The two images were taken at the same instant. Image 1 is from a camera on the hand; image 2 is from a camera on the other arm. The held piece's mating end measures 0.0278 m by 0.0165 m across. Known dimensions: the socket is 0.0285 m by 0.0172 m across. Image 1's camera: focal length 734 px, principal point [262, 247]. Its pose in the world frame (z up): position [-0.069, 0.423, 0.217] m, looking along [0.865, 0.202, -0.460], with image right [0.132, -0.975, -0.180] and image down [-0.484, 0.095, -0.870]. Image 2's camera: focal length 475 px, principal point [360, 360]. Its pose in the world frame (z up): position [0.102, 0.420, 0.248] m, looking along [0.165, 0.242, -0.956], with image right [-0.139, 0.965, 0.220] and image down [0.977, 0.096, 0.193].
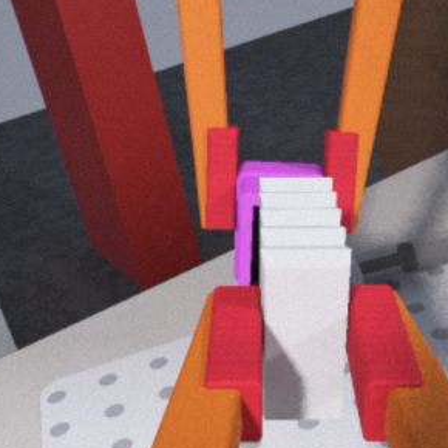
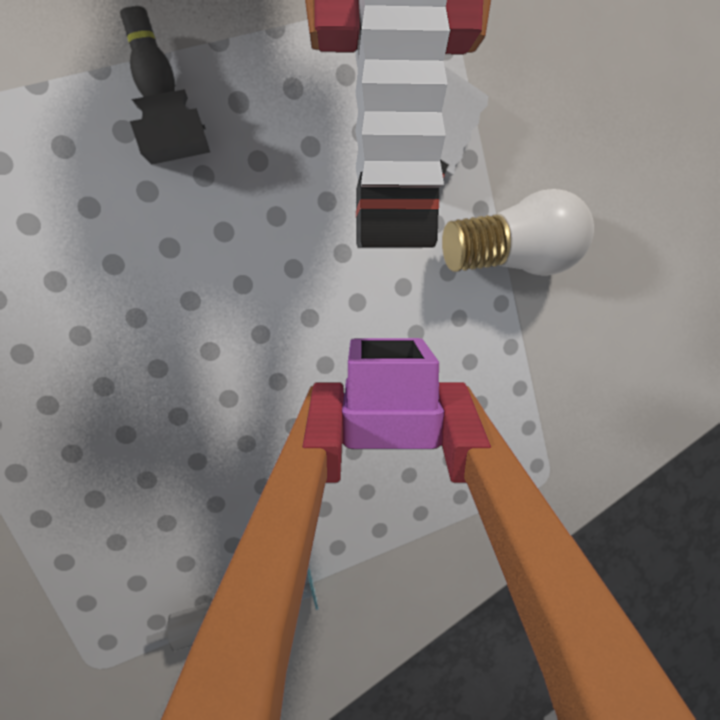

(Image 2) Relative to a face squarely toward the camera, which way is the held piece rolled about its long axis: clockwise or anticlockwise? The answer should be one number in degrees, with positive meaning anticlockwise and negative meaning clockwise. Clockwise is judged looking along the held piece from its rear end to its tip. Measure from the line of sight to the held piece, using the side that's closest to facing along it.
6

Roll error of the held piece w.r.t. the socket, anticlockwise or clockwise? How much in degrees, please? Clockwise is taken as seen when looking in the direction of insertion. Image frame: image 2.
anticlockwise, 2 degrees

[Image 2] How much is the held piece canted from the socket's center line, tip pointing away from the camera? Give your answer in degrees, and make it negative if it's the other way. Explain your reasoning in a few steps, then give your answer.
If it were straight, the held piece would be seen about 90° from end-on
It's seen about 90° from end-on
Its rear end leans 90 - 90 = 0°
Answer: 0

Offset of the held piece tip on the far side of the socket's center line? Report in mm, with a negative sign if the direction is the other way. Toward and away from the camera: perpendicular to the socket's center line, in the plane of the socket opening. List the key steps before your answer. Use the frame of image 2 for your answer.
Image 2: tip at [392, 248], socket at [389, 348]
Image 1: tip at [292, 228], socket at [279, 250]
Let g be the gap along the axis, d the offset away from image 2's camera, and s the offset to the right in image 2
s ≈ 0.2 mm
In image 2 it looks 24.2 mm out along the axis: 0.98 g + 0.2 d = 24.2
In image 1 it looks -5.2 mm out along the axis: 0.45 g + 0.88 d - 0.16 s = -5.2
Solving: g = 28.9 mm, d = -20.7 mm
Answer: -20.7
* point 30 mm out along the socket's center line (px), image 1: [283, 301]
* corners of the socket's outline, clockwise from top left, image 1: [252, 205], [311, 207], [305, 292], [249, 291]
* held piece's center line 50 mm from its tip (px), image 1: [304, 340]
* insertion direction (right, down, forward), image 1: [-0.01, -0.44, 0.90]
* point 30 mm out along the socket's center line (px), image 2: [391, 244]
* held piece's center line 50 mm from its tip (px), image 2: [395, 12]
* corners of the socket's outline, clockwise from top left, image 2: [360, 339], [413, 339], [425, 359], [361, 359]
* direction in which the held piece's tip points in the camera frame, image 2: [0.00, 0.98, 0.22]
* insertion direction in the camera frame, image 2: [0.00, 0.98, 0.22]
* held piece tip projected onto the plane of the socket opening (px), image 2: [390, 364]
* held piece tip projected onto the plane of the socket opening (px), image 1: [287, 186]

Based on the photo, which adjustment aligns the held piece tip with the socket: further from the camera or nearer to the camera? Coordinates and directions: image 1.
further

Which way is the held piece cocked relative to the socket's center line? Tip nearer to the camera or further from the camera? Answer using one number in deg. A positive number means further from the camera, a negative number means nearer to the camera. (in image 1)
0
